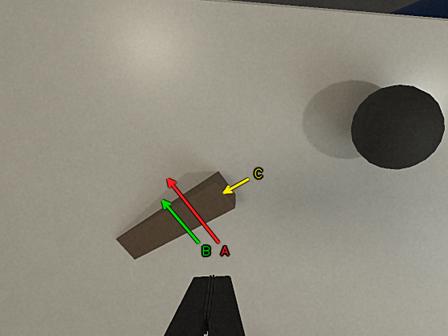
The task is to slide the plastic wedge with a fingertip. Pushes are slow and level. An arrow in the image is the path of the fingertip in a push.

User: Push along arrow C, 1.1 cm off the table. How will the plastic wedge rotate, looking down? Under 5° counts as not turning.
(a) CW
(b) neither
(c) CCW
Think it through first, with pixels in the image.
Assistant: The push goes from (248, 179) to (224, 192).
In the image, it goes mostly left.
The center of mass is at (187, 212).
The push's line passes through the center of mass.
Pushing left, through the center of mass, slides it with almost no turn.
Answer: b
